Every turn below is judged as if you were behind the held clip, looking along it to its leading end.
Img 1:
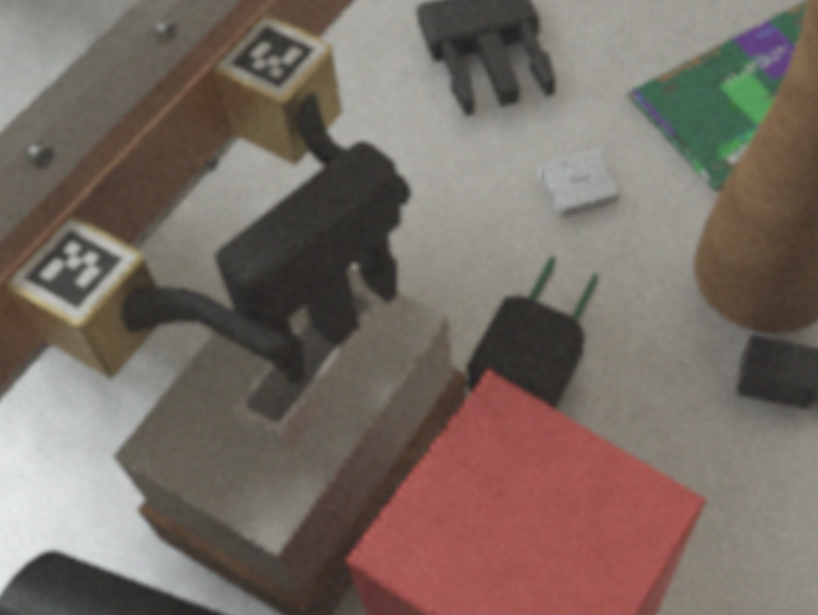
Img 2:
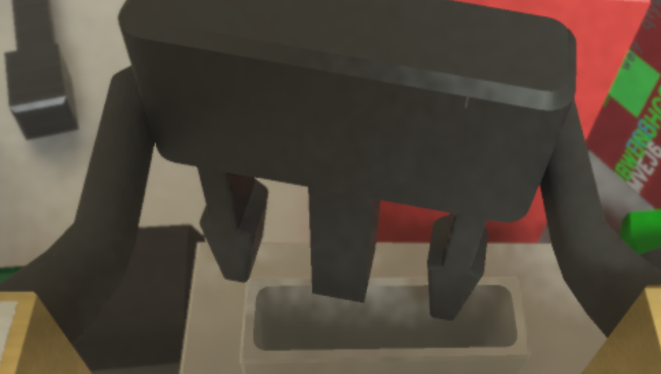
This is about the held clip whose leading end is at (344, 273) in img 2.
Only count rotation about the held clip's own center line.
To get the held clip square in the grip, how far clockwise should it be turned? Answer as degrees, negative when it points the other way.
-12

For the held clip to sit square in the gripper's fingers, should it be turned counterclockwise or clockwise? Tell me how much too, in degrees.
12° counterclockwise
